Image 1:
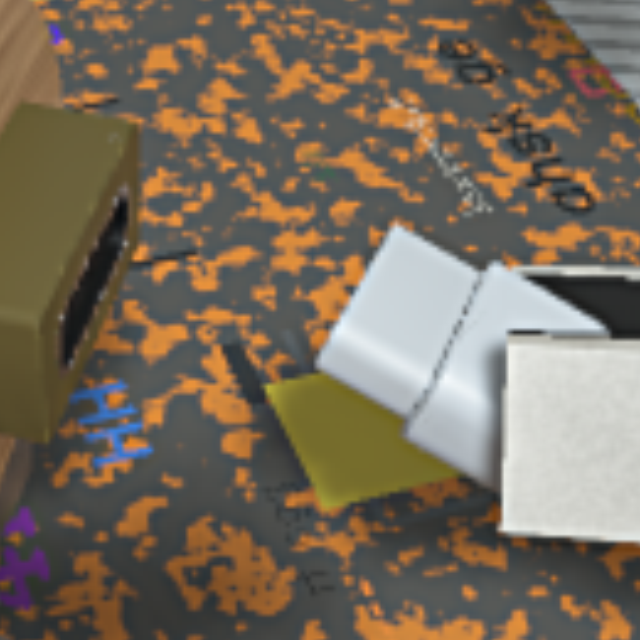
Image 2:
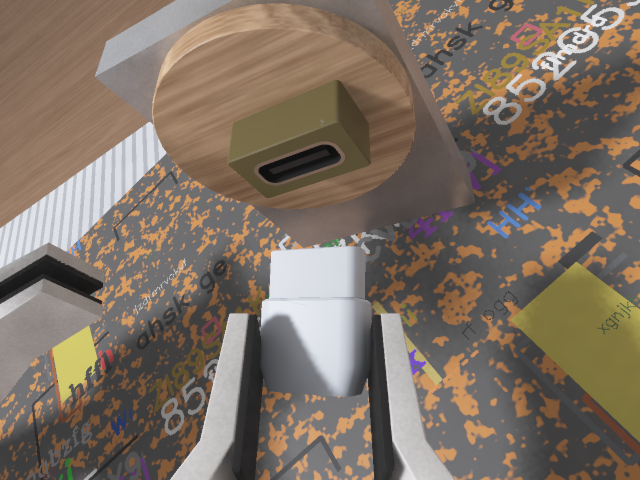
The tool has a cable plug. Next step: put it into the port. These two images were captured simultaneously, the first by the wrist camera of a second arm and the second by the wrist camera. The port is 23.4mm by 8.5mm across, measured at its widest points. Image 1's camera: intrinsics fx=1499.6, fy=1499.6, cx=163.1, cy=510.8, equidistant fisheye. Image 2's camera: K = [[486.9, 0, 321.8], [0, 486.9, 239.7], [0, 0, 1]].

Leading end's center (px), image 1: (354, 291)
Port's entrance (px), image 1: (95, 278)
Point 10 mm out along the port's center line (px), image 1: (182, 296)
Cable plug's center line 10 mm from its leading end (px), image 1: (434, 337)
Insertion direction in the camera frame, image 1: [-0.96, -0.22, 0.17]
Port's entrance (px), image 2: (298, 164)
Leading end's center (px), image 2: (317, 250)
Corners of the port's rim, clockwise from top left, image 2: (253, 168), (329, 141), (344, 160), (271, 185)
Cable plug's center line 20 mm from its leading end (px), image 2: (315, 337)
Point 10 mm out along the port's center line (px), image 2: (297, 195)
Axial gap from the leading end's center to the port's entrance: 28 mm
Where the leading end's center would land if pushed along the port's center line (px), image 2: (318, 157)
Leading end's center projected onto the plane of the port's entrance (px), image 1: (112, 242)
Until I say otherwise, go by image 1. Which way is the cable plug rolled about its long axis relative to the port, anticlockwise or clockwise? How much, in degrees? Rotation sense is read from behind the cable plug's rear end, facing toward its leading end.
Clockwise, 5 deg
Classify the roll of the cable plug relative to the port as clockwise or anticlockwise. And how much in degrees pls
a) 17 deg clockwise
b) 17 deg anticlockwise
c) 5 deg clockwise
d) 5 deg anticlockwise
c
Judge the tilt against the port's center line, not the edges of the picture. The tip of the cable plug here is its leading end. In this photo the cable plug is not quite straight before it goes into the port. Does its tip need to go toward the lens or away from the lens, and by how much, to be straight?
Away from the lens, 4°
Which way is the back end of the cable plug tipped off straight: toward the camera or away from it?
The back end is tipped away from the camera.
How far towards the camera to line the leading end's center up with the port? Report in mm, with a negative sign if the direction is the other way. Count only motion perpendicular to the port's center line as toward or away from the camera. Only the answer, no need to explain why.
4
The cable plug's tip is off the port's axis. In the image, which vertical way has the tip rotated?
Up
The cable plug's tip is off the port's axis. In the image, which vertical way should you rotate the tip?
Down
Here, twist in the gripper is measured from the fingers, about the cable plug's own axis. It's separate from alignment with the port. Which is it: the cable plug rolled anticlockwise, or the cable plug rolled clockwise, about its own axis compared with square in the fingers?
Anticlockwise
